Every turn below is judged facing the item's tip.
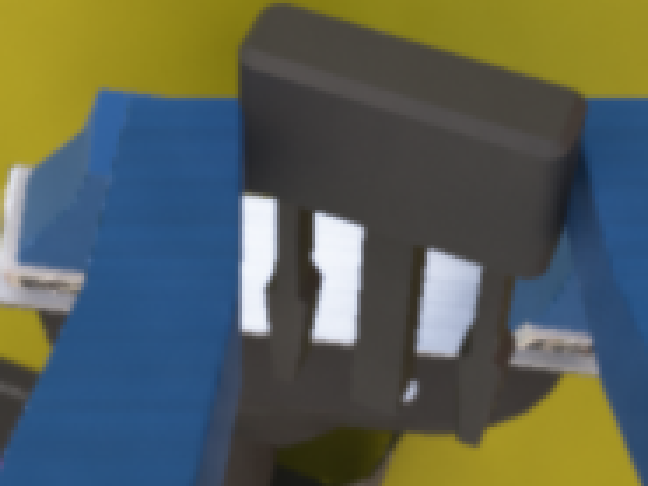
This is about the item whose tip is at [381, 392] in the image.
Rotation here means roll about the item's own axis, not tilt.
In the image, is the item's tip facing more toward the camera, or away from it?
away
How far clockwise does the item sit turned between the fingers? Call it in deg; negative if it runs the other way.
-23
